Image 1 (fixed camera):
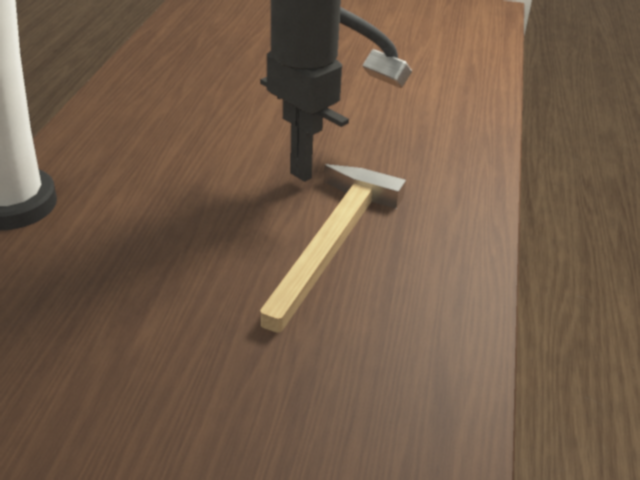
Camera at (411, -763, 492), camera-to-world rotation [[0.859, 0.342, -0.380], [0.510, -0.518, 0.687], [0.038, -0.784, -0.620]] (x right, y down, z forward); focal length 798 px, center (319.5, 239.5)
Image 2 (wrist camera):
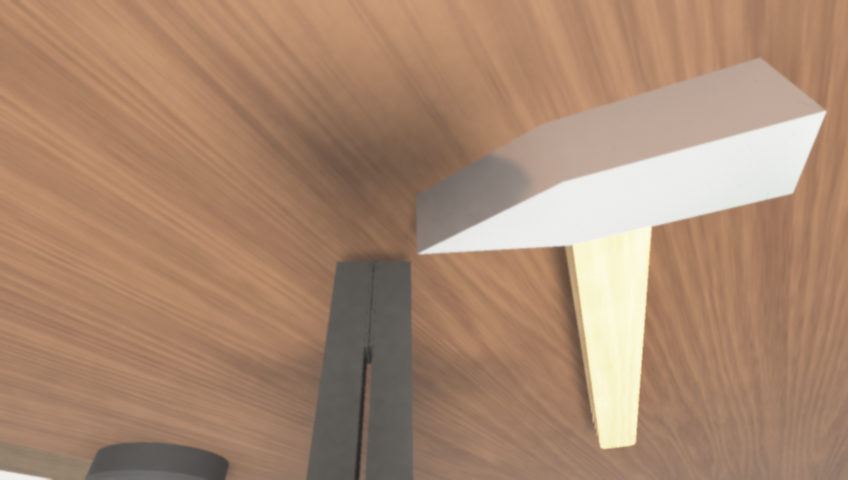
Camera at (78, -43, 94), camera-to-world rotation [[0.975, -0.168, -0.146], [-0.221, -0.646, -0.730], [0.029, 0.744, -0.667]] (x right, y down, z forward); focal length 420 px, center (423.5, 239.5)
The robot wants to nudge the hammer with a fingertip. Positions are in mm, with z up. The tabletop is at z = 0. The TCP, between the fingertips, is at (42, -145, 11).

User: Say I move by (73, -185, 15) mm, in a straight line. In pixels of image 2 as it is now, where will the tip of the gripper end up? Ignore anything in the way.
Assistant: (587, 457)

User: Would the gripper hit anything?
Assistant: No

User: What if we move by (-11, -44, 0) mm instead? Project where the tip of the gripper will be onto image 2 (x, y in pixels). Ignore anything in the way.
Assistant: (381, 341)

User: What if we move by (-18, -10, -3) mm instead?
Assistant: (334, 291)

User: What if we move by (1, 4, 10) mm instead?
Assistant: (371, 290)
